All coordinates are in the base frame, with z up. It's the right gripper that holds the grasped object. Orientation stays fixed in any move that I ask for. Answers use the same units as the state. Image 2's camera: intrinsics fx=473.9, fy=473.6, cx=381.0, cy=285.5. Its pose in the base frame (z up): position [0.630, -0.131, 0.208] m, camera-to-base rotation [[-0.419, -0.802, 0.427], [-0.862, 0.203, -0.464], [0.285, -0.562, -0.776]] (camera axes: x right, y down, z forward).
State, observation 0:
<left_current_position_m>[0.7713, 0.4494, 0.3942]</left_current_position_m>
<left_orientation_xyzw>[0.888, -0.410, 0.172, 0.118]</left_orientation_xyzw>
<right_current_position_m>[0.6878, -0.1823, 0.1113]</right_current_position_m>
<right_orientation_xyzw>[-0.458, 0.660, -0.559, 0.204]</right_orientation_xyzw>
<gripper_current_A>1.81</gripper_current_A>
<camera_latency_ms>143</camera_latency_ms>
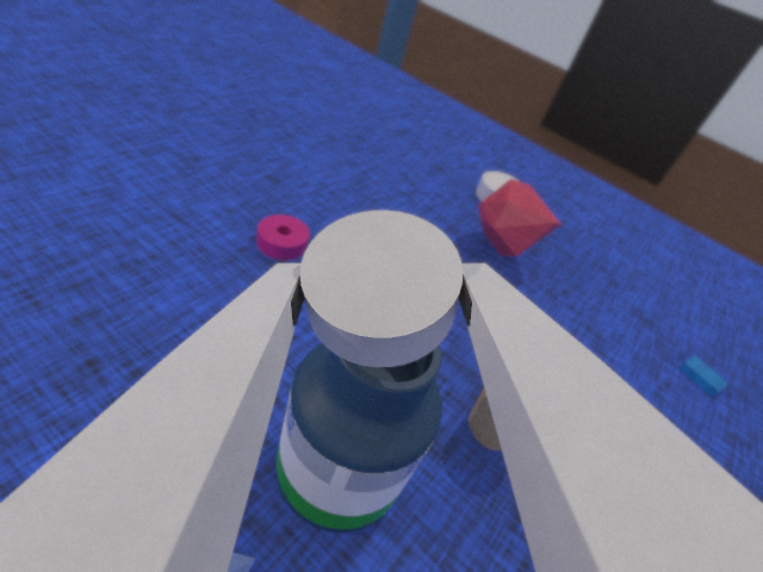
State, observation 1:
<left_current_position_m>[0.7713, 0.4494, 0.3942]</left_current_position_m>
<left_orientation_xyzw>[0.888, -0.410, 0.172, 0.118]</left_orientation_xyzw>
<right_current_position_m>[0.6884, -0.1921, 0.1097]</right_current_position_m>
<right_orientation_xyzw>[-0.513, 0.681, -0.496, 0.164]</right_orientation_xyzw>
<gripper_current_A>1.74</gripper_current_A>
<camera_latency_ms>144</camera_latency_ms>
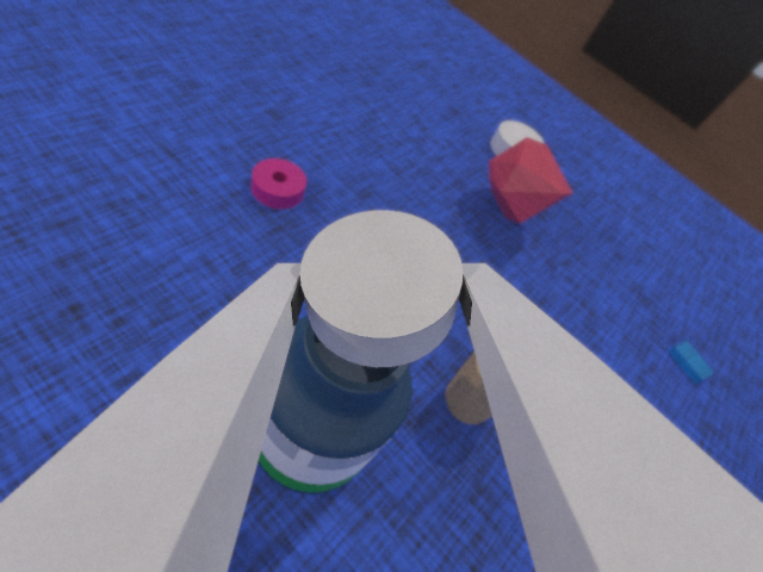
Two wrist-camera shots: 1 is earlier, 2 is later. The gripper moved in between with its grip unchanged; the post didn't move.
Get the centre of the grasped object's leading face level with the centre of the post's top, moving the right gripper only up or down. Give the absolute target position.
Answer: [0.6884, -0.1921, 0.0873]
